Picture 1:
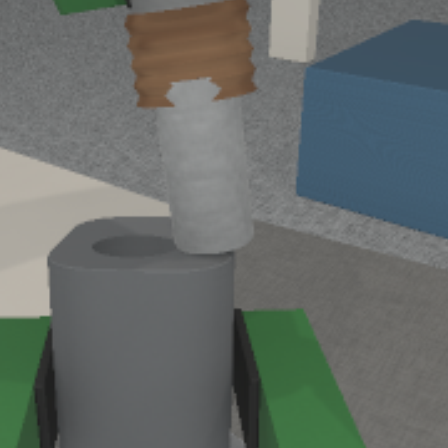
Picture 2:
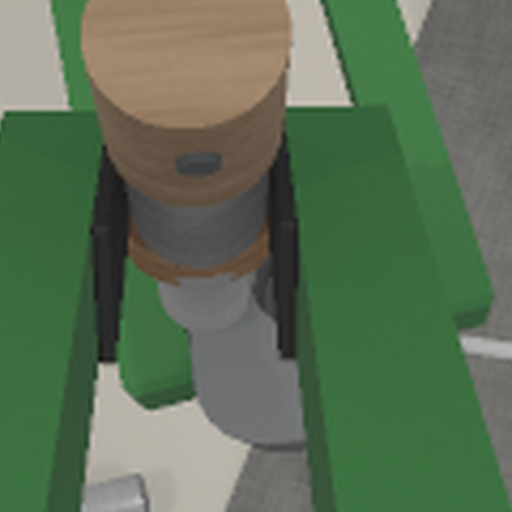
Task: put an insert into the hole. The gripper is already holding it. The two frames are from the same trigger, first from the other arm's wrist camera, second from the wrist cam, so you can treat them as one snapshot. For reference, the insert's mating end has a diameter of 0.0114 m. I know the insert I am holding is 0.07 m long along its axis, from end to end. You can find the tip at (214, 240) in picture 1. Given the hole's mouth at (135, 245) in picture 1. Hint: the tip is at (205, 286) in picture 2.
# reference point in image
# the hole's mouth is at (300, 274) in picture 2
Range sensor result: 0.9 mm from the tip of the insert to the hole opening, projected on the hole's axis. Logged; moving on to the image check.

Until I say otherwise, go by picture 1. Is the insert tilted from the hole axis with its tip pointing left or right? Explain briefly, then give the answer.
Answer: Tip at (214, 240)
30 mm back along its center line: (186, 22)
If it were straight, that would be at (216, 19)
The difference has a component of 30.1 px left
At about 7.69 px/mm, that's 30.1 / 7.69 = 3.9 mm
Its rear end leans asin(3.9 / 30) = 7° that way, so its tip points right
Answer: right
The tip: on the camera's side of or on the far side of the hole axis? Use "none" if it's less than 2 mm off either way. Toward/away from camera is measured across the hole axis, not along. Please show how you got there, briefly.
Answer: Tip at (214, 240), hole at (135, 245)
Gap along the axis ≈ 0.9 mm
Pushed straight in, it lands at (214, 246)
Its miss has a component of 1.9 px towards the camera
Scale that way ≈ 1.79 px/mm
Offset = 1.9 / 1.79 = 1.1 mm
Answer: none
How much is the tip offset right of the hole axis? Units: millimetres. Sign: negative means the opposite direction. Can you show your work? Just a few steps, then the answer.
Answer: Tip at (214, 240), hole at (135, 245)
Gap along the axis ≈ 0.9 mm
Pushed straight in, it lands at (214, 246)
Its miss has a component of 79.3 px right
Scale that way ≈ 6.9 px/mm
Offset = 79.3 / 6.9 = 11.5 mm
Answer: 11.5
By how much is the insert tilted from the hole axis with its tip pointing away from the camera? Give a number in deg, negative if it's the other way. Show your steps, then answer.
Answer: If it were straight, the insert would be seen about 75° from end-on
It's seen about 71° from end-on
Its rear end leans 75 - 71 = 4° towards the camera, so its tip points away from the camera
Answer: 4
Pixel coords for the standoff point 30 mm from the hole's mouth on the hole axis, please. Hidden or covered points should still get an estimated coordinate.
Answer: (129, 29)
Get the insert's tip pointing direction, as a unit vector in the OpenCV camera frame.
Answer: [0.15, 0.92, 0.36]
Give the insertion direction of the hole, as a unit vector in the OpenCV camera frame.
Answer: [0.02, 0.96, 0.29]
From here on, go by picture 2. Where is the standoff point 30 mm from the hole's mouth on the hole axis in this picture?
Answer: (281, 225)
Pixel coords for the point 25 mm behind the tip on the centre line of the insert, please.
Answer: (200, 223)
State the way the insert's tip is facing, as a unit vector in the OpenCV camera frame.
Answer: [0.01, 0.43, 0.90]
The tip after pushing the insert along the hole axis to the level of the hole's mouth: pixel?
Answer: (206, 287)
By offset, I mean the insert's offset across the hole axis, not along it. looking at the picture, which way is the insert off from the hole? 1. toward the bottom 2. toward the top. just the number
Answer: 1
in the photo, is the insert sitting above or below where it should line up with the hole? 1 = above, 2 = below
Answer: 2
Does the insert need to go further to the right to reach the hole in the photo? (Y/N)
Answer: Y
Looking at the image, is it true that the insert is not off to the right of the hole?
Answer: Yes
